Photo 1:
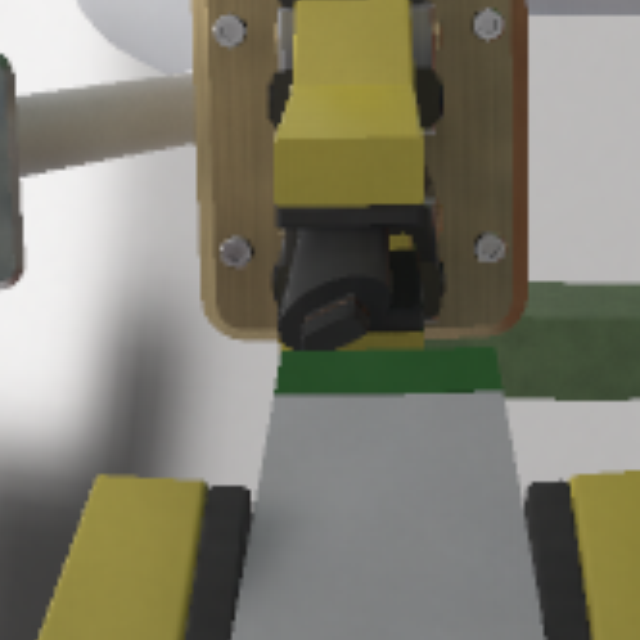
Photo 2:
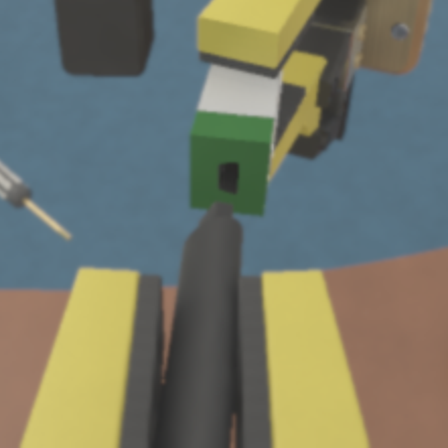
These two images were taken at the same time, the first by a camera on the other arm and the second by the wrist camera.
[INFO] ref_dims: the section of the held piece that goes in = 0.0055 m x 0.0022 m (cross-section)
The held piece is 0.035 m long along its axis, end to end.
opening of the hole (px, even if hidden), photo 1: (388, 417)
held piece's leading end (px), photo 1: (332, 337)
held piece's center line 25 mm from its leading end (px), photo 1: (341, 239)
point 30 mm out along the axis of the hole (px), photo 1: (387, 242)
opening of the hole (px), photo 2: (228, 177)
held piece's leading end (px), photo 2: (214, 214)
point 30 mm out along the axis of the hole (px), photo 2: (184, 359)
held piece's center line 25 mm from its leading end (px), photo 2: (196, 396)
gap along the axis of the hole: 12 mm
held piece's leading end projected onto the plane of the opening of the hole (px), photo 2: (228, 154)
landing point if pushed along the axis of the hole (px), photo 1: (325, 416)

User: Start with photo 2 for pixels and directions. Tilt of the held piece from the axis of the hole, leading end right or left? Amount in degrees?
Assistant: left, 6 deg

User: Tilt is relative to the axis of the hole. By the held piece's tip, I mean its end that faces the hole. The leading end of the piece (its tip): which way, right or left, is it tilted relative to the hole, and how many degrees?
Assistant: Left, 6°

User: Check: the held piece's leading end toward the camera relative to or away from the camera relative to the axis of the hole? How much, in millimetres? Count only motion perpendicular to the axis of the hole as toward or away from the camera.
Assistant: toward, 4 mm

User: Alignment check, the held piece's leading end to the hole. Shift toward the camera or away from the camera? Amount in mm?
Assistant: away, 4 mm

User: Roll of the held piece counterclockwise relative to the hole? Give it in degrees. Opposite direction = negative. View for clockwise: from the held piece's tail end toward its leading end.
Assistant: -27

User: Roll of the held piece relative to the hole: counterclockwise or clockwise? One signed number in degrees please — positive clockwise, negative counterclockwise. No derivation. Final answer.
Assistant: 27

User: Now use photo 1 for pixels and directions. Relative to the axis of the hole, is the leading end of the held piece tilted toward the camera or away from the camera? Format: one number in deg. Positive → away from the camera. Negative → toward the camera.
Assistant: -6
